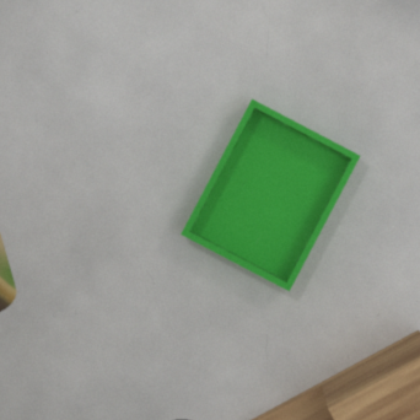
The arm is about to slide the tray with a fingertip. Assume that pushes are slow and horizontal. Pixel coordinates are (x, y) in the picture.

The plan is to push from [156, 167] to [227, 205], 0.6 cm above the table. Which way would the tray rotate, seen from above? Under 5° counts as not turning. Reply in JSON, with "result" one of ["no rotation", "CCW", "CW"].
{"result": "CCW"}
